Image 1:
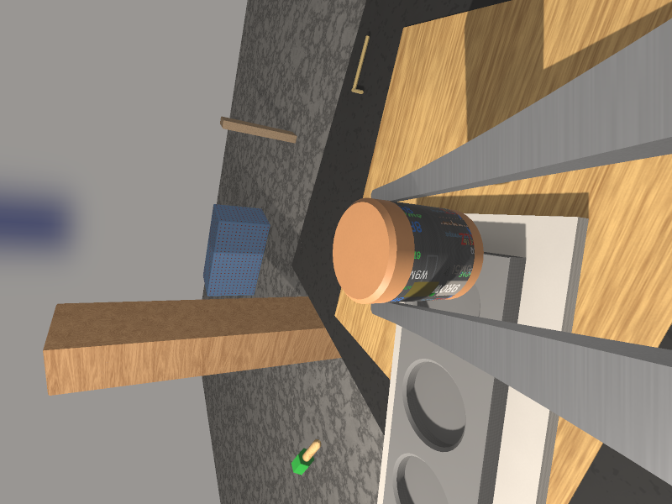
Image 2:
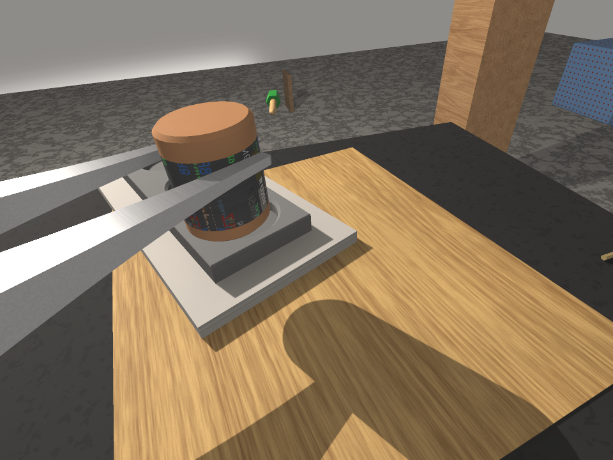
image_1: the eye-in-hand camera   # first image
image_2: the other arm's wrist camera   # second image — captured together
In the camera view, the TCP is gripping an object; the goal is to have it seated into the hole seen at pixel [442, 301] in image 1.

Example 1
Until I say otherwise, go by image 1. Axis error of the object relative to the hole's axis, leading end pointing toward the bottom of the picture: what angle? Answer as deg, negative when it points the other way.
0
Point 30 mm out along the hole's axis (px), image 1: (404, 303)
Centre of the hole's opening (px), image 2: (241, 214)
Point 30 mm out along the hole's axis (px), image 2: (233, 174)
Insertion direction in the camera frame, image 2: [0.06, 0.80, 0.60]
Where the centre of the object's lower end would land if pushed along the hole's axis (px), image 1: (478, 255)
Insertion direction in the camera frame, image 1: [0.87, 0.04, 0.49]
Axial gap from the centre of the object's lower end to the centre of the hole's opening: 24.0 mm
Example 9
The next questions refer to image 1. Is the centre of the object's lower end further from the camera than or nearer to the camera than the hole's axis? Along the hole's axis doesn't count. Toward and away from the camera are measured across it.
Nearer
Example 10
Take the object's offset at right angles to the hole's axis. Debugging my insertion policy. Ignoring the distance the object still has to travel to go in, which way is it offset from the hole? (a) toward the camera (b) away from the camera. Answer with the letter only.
a
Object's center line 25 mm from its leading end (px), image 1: (410, 252)
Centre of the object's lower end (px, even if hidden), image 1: (446, 254)
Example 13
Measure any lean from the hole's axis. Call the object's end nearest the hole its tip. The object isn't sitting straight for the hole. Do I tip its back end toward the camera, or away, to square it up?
Away
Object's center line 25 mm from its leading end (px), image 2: (218, 176)
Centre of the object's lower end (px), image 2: (229, 216)
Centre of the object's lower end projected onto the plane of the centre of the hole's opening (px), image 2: (236, 250)
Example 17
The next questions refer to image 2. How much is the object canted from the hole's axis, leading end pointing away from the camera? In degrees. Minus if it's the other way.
1
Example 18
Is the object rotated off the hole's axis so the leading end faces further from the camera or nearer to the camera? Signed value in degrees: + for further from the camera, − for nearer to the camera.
1
